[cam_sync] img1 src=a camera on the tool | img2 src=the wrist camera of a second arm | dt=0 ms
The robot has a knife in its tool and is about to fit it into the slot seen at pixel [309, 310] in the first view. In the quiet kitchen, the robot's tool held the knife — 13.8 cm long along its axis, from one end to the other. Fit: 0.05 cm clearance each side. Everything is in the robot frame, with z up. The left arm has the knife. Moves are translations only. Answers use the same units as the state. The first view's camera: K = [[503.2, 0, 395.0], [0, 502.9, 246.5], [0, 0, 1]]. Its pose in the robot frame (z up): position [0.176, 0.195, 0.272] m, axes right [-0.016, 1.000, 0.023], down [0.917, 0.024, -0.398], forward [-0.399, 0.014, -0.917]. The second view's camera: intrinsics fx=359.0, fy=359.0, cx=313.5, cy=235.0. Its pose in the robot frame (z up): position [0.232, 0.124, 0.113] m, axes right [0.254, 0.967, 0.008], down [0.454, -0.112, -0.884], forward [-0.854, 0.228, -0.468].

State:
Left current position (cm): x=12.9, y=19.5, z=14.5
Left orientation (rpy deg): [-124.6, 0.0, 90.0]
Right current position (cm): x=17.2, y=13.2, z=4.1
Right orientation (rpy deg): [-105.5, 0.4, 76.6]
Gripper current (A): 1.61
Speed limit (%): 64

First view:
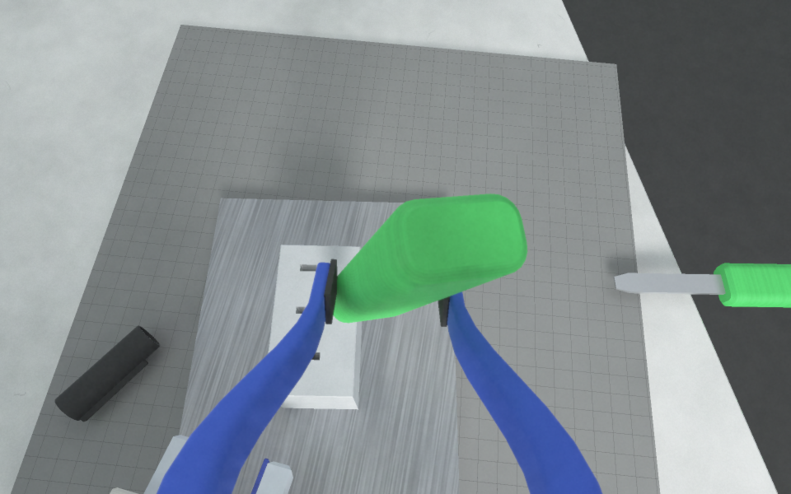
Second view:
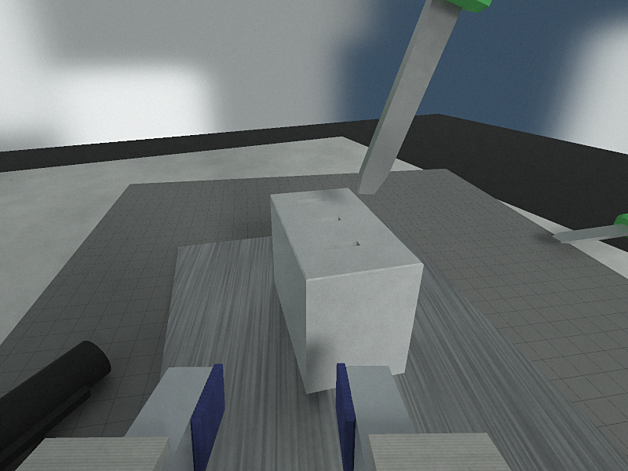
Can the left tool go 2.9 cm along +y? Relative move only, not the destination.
x=0.0, y=2.9, z=0.0
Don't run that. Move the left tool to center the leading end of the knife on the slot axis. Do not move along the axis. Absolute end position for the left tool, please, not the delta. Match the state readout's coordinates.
x=12.3, y=18.1, z=14.5
